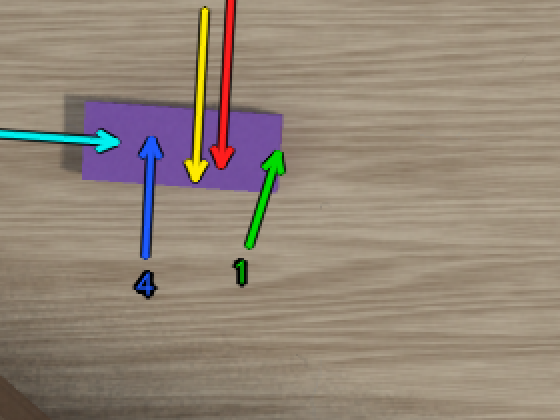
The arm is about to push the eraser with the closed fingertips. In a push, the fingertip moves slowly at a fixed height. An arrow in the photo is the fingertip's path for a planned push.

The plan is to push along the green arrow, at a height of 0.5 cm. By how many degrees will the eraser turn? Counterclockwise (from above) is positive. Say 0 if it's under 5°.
29
